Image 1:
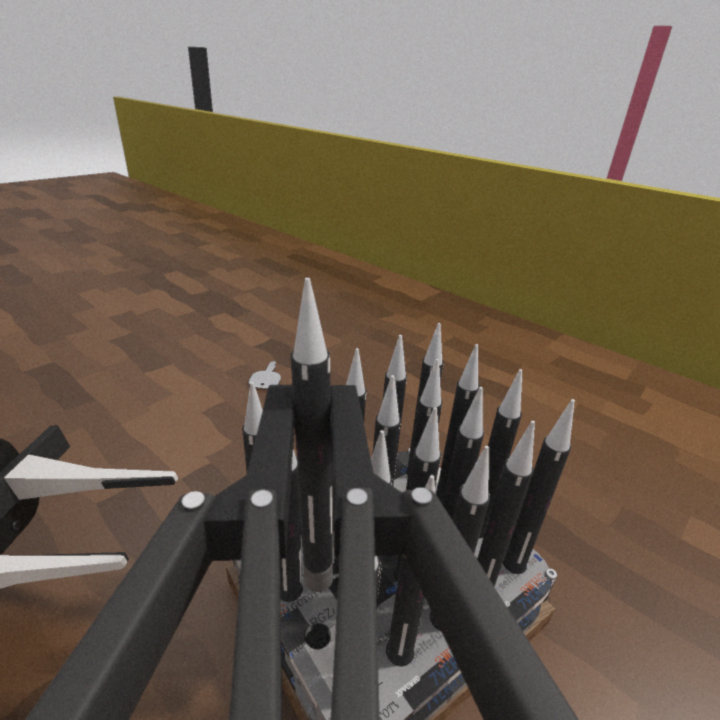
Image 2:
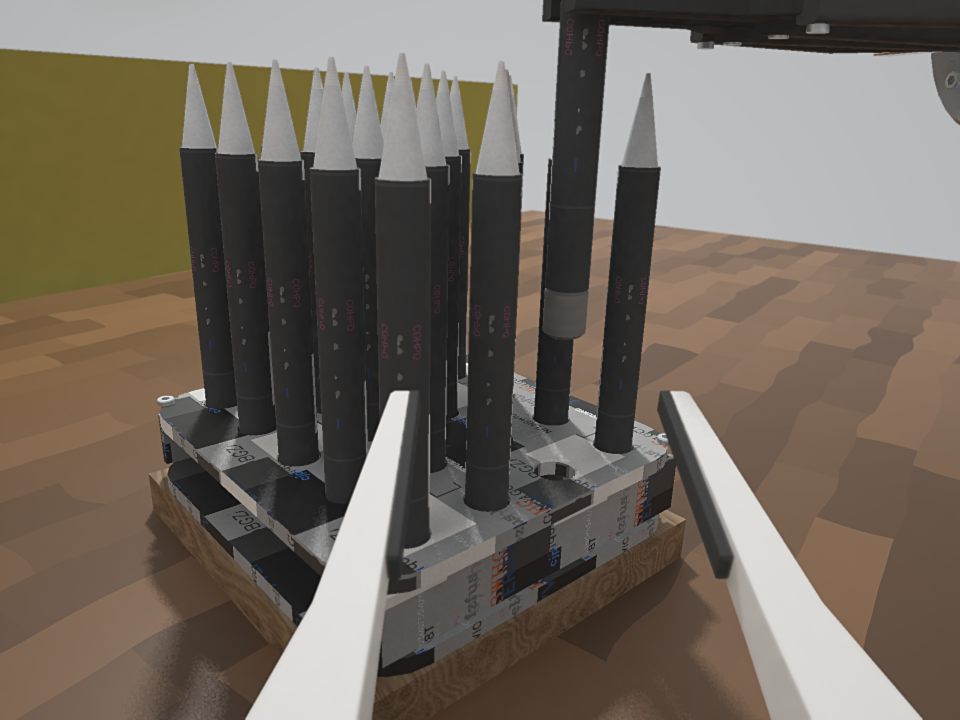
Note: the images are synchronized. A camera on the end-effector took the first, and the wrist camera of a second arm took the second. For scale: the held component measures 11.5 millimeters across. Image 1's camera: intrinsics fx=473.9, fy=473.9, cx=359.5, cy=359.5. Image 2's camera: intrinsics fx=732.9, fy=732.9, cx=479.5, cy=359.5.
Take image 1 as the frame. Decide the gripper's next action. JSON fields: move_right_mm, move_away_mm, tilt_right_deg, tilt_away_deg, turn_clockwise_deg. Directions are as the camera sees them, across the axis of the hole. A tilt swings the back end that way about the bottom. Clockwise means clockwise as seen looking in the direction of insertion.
{"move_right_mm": 0.0, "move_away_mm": -0.1, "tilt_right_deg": 2, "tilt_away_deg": -1, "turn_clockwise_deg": 0}
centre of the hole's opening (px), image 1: [318, 635]
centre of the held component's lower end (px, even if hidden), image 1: [318, 580]
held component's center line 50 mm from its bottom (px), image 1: [315, 493]
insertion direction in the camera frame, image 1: [-0.05, 0.85, 0.52]
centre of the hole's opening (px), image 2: [554, 469]
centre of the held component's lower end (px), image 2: [563, 333]
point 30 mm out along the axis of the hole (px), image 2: [561, 372]
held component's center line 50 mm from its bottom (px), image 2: [576, 140]
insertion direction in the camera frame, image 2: [-0.03, 0.94, 0.33]
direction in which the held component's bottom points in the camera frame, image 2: [-0.02, 0.93, 0.36]
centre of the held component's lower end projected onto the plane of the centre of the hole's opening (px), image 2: [554, 469]
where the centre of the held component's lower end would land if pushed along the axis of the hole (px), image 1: [318, 635]
